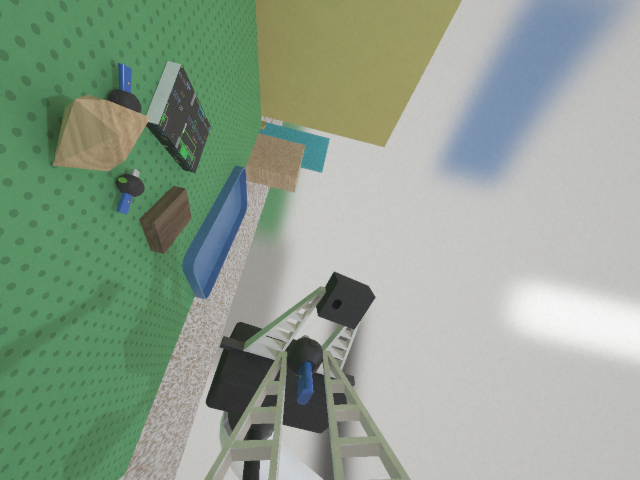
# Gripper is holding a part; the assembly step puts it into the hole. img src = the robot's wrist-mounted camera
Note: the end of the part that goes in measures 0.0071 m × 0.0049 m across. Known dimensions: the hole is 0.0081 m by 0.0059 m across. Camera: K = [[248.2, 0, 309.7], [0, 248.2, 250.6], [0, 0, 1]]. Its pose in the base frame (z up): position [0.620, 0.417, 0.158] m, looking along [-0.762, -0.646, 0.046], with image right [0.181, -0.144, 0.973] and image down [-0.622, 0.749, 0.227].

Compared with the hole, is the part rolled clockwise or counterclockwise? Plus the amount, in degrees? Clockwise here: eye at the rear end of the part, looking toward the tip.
Hard to tell from this view: probably between 6 degrees clockwise and 22 degrees counterclockwise. I'd look again from closer, or from another side.
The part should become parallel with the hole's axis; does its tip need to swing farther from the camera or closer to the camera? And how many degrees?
Closer, 4 degrees
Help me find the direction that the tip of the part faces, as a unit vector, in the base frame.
[-0.53, -0.84, -0.06]
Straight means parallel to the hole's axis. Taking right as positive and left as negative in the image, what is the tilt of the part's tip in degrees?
3°
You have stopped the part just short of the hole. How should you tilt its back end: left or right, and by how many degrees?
Right, 3°
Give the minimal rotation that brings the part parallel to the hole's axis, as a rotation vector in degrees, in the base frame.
[4, -2, 3]
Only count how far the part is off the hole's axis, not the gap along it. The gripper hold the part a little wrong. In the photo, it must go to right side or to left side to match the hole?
Right side
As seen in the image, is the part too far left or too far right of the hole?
Too far left
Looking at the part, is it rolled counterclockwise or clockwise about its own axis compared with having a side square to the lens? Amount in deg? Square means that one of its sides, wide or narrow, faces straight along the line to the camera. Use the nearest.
Hard to tell from this view: probably between 33 degrees clockwise and 5 degrees clockwise. A closer look or another angle would help.
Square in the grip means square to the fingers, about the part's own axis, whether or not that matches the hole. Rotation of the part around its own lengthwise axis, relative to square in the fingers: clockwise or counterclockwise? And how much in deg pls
Hard to tell from this view: somewhere between 39 degrees clockwise and 12 degrees clockwise. A closer look or another angle would help.
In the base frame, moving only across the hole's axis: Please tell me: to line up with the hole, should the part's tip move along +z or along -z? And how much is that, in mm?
+z, 22.6 mm
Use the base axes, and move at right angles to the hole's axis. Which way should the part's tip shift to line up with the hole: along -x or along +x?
+x
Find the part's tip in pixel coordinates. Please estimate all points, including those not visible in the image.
(304, 339)
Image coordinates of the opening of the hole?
(336, 304)
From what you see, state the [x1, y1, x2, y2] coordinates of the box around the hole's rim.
[331, 299, 341, 309]
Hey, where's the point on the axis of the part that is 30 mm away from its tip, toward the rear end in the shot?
(304, 382)
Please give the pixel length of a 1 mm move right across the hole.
1.5
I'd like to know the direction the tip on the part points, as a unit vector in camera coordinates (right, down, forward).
[-0.03, -0.31, 0.95]
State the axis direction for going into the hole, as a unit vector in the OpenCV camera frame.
[-0.09, -0.37, 0.92]
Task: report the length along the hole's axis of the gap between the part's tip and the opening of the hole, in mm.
28.7 mm
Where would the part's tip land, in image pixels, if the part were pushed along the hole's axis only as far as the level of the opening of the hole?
(301, 310)
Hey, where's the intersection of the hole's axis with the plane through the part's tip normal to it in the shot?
(346, 332)
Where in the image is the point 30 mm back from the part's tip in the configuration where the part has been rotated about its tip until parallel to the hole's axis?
(309, 384)
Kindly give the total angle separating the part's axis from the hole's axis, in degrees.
5 degrees
